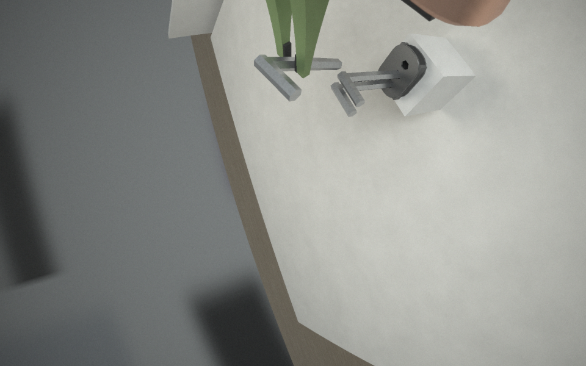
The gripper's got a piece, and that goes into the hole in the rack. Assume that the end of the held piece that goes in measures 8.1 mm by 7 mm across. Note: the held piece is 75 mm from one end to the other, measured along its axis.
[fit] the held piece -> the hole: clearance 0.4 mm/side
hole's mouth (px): [404, 65]
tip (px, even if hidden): [337, 64]
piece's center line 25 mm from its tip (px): [316, 64]
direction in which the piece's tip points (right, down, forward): [0.63, -0.31, 0.71]
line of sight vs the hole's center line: 39 degrees
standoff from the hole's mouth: 75.9 mm
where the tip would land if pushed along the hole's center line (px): [407, 62]

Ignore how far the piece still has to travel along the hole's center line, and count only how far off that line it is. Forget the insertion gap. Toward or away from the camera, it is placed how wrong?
Too much toward the camera

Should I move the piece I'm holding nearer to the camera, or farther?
I should move it farther.

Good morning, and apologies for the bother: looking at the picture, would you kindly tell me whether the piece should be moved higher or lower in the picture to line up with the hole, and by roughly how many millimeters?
Lower, by 2.4 mm

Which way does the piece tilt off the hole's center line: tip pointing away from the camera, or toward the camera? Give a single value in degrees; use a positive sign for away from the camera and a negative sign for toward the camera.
+21

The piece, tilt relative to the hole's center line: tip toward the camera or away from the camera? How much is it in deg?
21 degrees away

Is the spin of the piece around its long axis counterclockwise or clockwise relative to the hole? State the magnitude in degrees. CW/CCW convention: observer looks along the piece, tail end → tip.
Hard to tell from this view: probably between 2 degrees counterclockwise and 35 degrees counterclockwise. I'd look again from closer, or from another side.

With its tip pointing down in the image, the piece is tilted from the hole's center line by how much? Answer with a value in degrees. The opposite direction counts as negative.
+2

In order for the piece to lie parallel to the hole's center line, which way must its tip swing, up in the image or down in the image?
up
